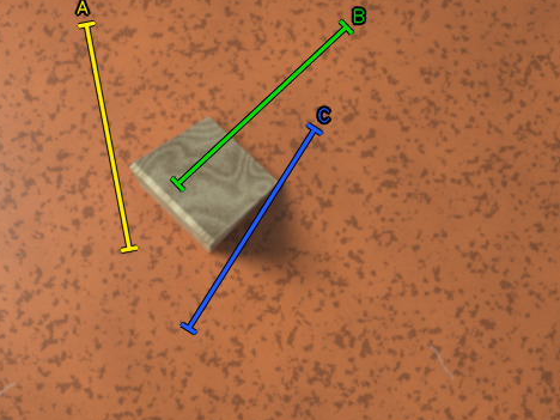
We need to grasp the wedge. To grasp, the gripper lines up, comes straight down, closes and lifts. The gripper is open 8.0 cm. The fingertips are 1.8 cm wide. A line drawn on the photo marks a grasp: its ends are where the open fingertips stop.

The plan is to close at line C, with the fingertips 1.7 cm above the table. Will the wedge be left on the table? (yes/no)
yes
